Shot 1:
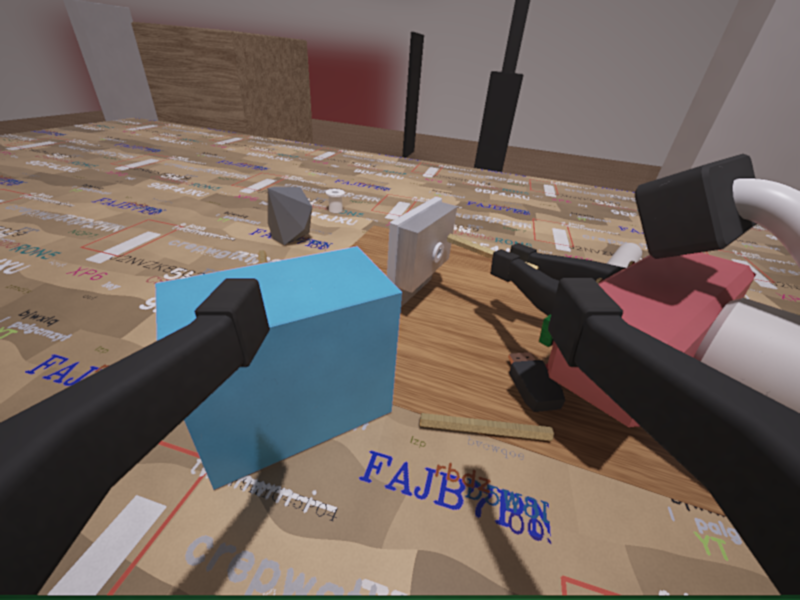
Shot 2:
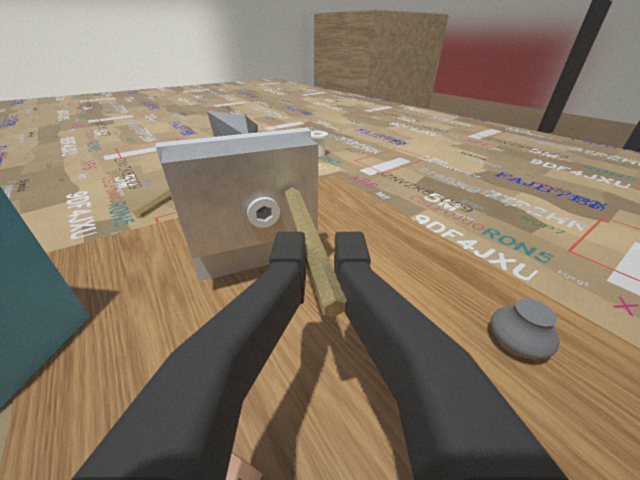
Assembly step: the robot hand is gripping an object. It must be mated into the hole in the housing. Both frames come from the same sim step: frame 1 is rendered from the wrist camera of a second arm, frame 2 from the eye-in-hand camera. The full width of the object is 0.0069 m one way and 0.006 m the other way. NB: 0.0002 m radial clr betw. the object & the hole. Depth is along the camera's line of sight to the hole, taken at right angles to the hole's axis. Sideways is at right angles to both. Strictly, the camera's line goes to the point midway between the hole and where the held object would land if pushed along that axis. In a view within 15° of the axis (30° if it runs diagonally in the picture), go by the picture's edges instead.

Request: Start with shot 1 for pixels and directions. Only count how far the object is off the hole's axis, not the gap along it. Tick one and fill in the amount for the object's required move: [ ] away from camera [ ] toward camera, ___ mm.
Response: Toward camera, 8 mm
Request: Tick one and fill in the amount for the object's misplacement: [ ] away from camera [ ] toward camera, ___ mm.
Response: Away from camera, 8 mm
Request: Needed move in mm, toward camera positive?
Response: 8 mm
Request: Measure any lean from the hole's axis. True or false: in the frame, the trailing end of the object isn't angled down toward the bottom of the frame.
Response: False
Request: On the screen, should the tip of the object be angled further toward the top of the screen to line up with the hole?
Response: No
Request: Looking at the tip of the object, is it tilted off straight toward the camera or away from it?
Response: Away
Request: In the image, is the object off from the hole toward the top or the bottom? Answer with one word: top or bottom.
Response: top
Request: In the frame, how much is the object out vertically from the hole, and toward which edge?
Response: 12 mm, toward the top edge
